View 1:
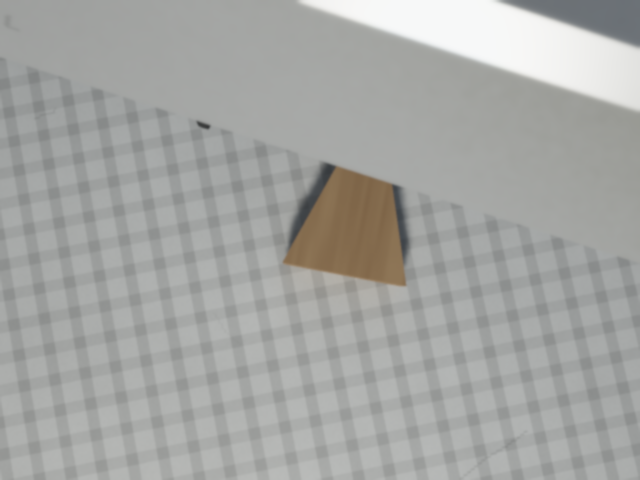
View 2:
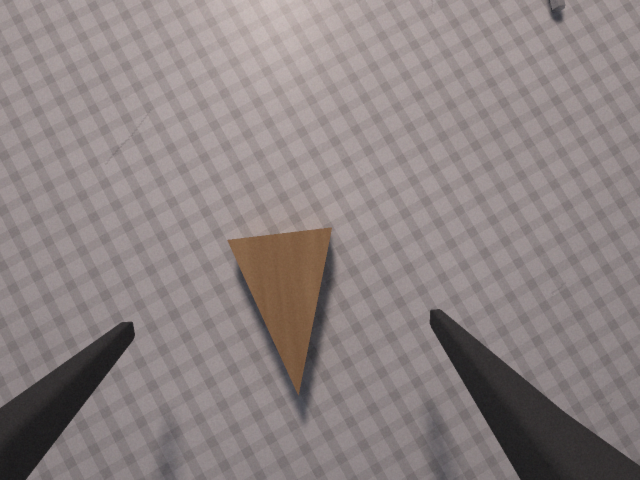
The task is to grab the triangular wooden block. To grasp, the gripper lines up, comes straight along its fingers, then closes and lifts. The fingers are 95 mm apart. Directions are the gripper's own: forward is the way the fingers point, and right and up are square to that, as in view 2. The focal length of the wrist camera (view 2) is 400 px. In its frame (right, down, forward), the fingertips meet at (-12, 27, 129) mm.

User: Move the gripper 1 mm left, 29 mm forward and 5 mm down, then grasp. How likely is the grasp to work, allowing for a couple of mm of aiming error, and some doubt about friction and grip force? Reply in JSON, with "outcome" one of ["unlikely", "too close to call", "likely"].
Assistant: {"outcome": "likely"}

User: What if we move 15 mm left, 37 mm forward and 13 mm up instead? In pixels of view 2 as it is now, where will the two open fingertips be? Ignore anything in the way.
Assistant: (130, 256) and (368, 247)
